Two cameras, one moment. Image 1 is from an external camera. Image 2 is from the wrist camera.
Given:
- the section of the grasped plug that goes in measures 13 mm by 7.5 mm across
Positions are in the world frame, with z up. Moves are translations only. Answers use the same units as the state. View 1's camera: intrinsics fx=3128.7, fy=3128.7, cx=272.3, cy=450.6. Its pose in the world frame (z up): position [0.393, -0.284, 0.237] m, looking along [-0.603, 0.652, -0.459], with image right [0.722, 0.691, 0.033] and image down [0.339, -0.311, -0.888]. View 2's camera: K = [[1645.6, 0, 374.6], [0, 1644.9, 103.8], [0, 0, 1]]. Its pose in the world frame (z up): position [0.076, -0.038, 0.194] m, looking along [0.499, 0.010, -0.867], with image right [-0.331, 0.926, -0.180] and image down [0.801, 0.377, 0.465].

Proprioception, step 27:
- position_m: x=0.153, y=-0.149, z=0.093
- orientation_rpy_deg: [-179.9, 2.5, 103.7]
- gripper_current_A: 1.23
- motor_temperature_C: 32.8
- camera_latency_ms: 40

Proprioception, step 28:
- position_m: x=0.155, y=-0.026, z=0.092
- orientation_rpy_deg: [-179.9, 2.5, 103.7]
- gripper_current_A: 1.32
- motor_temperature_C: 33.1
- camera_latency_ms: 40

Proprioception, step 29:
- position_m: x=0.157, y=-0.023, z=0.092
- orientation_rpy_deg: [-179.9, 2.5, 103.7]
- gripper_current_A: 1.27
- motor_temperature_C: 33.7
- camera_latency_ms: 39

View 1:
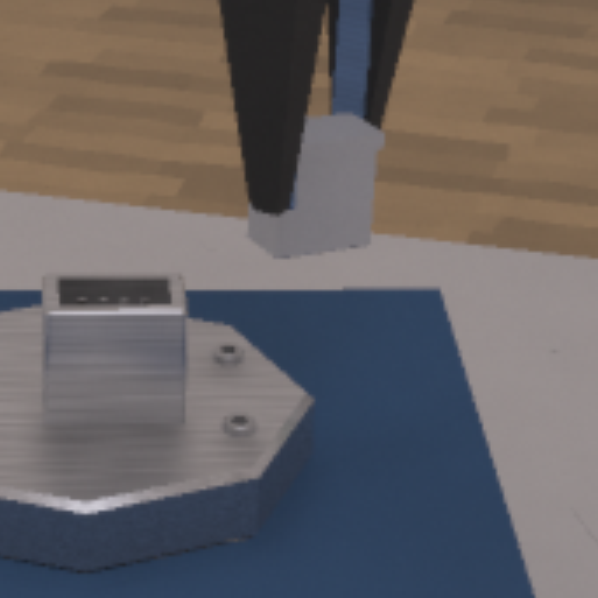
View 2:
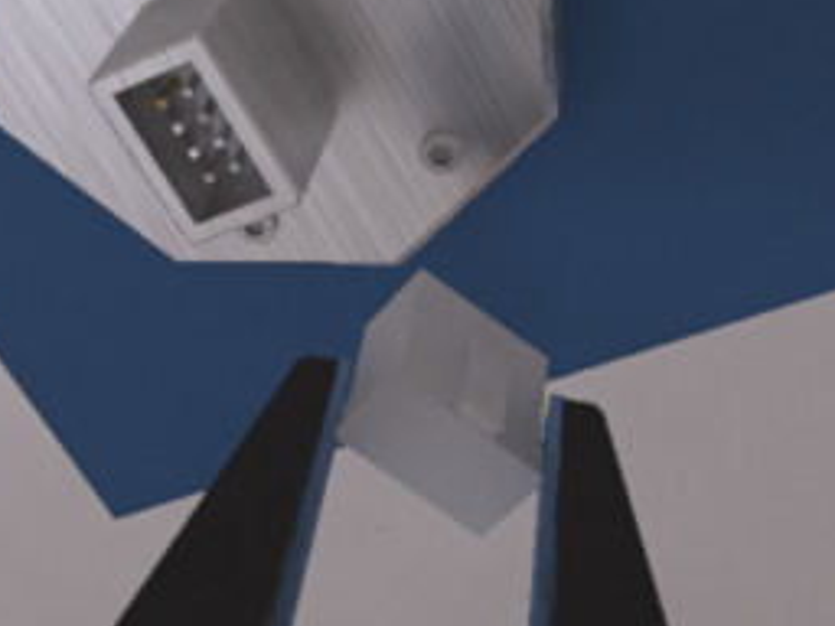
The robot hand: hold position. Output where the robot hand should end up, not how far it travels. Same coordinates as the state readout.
x=0.157, y=-0.023, z=0.092
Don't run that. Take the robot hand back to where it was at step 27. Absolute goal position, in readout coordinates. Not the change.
x=0.153, y=-0.149, z=0.093
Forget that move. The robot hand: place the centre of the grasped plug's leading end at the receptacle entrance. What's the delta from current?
x=-0.007, y=-0.026, z=-0.001
